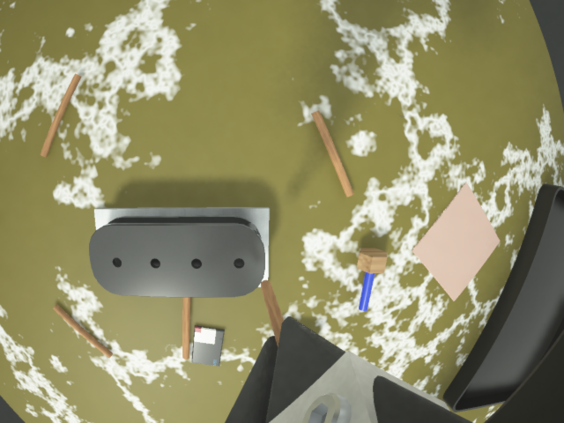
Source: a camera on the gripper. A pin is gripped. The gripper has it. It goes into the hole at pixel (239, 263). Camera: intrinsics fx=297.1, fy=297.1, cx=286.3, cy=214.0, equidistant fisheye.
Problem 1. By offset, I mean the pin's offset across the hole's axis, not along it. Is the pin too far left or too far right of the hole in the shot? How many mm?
Right, 9.2 mm
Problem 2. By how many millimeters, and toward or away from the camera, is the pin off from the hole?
4.6 mm away from the camera.
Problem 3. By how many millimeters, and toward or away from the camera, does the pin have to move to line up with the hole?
4.6 mm toward the camera.
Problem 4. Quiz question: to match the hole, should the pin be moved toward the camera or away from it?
Toward it
